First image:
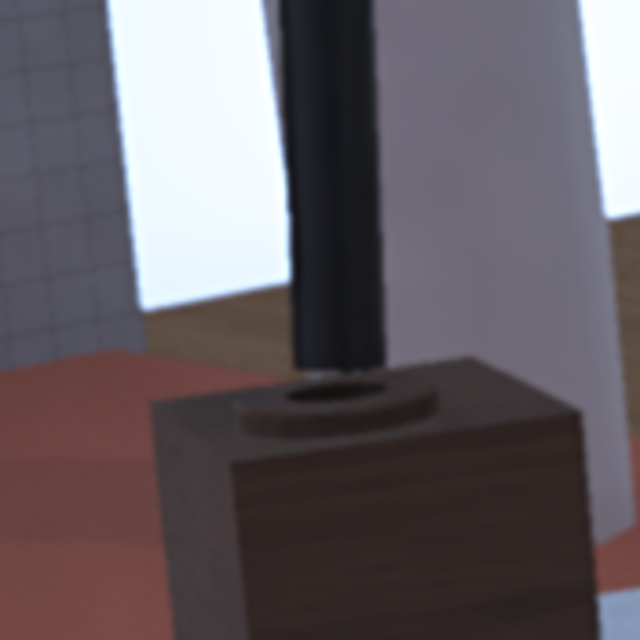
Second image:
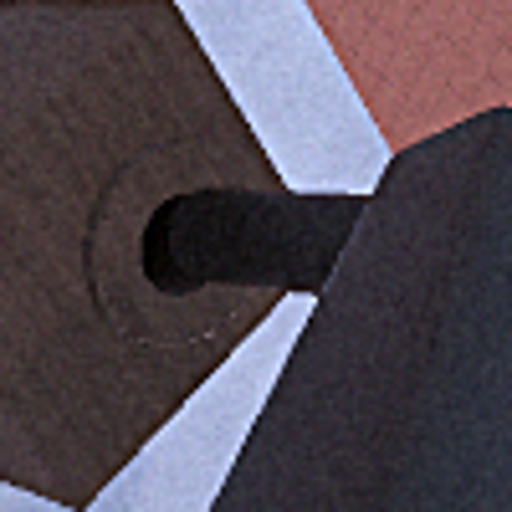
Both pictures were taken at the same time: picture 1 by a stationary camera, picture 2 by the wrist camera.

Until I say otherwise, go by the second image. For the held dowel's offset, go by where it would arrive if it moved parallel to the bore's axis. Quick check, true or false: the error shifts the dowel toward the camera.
False

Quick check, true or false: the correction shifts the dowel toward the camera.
True
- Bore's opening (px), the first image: x=336, y=392
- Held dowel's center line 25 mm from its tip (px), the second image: x=332, y=244
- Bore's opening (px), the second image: x=183, y=244
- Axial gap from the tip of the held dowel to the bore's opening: 3.3 mm
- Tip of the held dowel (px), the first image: x=340, y=366
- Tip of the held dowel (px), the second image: x=210, y=234
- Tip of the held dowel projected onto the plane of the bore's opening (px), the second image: x=194, y=231
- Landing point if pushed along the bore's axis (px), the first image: x=342, y=394
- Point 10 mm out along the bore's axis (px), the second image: x=231, y=252
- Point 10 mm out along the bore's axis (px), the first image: x=328, y=306
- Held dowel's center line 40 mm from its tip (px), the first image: x=326, y=17

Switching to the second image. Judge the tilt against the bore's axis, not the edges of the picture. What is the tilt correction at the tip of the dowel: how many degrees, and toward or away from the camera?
3.1° toward the camera

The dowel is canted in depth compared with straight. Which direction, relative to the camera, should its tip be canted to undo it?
Toward the camera
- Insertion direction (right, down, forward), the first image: [0.09, 0.98, 0.19]

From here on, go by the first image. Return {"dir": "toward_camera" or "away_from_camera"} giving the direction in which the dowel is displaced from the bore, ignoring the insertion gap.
{"dir": "toward_camera"}

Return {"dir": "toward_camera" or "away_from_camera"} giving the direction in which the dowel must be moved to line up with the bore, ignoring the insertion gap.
{"dir": "away_from_camera"}
